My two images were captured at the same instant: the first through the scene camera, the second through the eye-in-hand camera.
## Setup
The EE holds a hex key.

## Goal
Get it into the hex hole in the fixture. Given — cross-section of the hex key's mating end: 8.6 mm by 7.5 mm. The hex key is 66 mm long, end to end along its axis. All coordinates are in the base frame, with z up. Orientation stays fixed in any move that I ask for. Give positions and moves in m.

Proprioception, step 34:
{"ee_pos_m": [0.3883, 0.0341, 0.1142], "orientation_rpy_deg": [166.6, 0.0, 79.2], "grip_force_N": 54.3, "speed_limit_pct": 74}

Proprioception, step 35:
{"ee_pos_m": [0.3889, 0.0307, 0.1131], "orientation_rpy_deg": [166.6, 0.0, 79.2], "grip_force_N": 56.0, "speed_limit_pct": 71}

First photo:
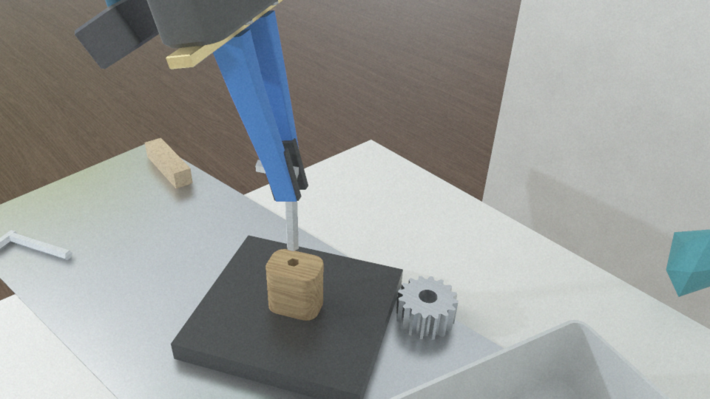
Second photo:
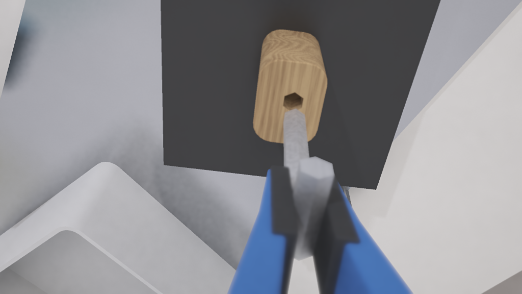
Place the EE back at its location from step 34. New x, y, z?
[0.3883, 0.0341, 0.1142]

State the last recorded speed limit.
71%

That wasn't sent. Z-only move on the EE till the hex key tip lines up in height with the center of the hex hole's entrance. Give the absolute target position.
[0.3889, 0.0307, 0.0998]
